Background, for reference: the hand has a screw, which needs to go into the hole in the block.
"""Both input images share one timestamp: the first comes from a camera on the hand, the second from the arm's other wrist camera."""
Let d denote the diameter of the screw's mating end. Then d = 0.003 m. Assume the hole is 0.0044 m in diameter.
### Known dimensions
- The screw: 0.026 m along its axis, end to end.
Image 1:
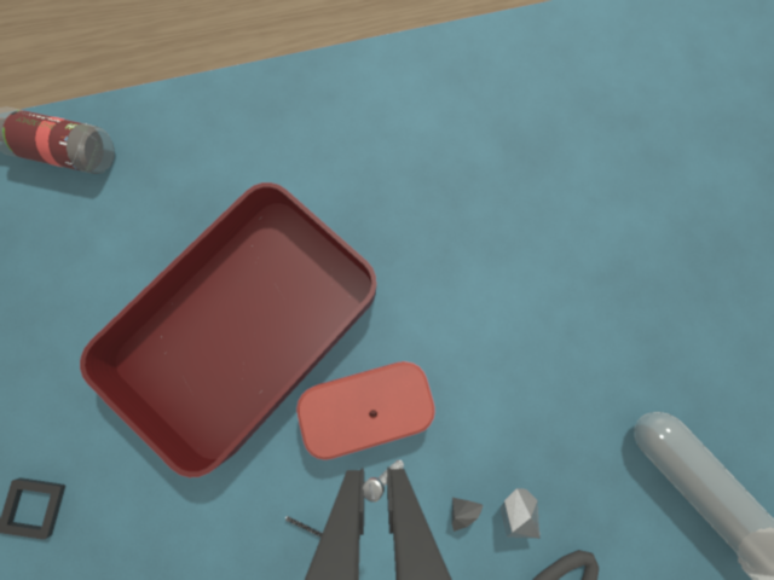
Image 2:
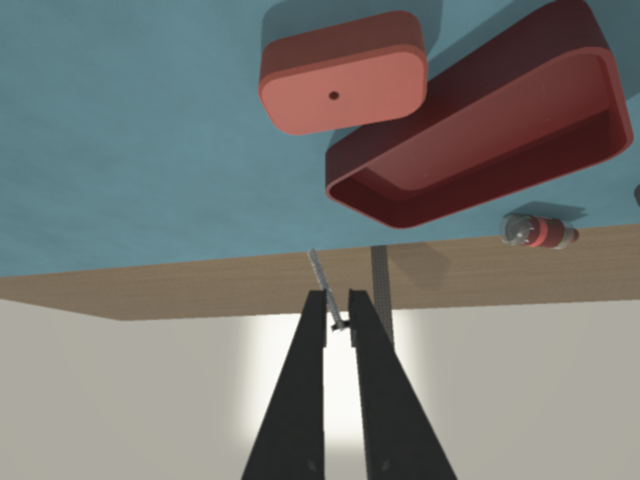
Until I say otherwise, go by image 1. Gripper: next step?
Tilt the screw's rear end 20° right, pivoting on its tip. Shift the screw 8.8 mm left and 6.0 mm up in the image. Then guide it straight in.
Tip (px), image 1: [399, 464]
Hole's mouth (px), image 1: [373, 414]
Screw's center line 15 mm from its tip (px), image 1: [385, 478]
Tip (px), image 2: [311, 250]
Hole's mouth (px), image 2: [334, 95]
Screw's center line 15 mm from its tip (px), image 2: [328, 294]
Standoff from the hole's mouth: 71.5 mm
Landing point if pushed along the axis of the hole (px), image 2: [313, 83]
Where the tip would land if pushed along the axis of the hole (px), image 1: [390, 426]

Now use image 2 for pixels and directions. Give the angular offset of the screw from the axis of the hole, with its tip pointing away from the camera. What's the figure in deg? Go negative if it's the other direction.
0
